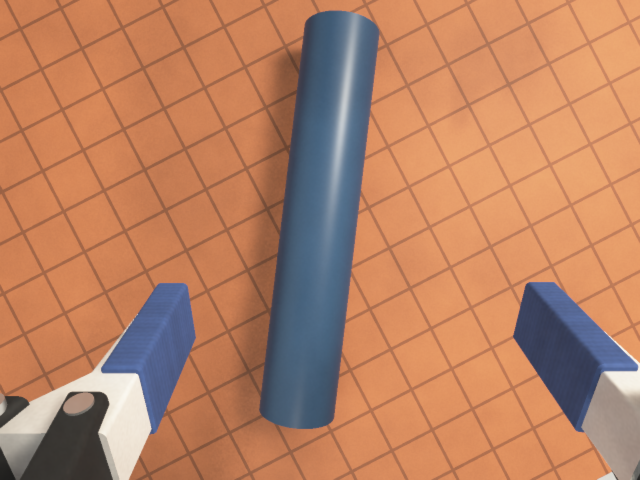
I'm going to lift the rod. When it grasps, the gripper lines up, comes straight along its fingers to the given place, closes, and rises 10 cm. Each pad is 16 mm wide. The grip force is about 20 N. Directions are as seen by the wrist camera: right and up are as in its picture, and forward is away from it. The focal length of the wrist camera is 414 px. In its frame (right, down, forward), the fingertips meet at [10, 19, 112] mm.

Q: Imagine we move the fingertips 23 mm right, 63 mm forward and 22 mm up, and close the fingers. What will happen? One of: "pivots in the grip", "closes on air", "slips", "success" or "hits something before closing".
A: hits something before closing

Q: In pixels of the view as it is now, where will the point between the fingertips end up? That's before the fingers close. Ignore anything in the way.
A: [396, 233]

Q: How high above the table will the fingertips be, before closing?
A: 28 mm

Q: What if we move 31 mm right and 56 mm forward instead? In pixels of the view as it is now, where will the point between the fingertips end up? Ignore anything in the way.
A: [419, 287]

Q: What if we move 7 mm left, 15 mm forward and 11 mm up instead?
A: [327, 265]

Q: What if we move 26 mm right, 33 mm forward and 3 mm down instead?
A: [423, 304]

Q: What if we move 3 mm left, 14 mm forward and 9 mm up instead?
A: [342, 274]
